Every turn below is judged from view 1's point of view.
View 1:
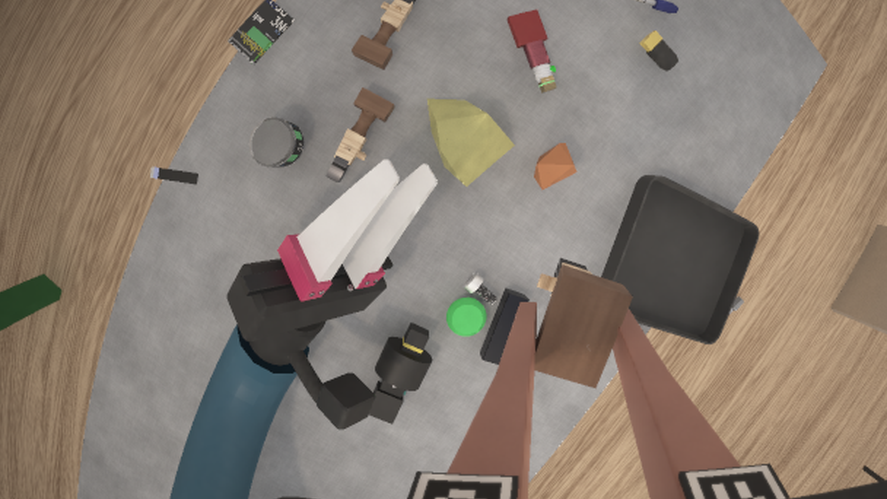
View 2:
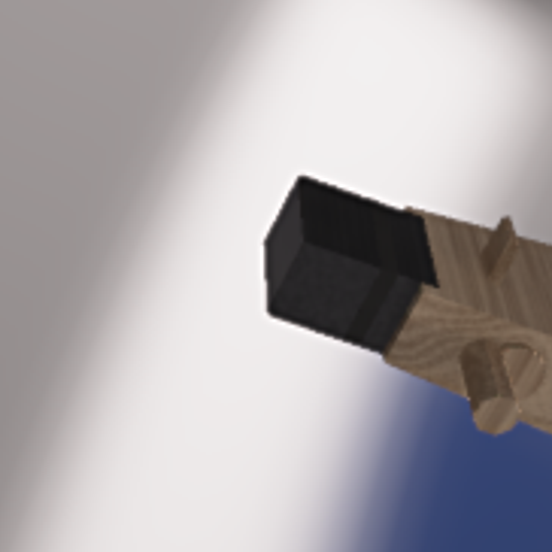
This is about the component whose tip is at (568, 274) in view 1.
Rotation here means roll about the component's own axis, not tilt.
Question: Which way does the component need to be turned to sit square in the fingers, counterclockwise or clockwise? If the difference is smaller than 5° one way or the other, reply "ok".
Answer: Counterclockwise
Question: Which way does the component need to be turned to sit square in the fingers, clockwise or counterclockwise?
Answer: Counterclockwise
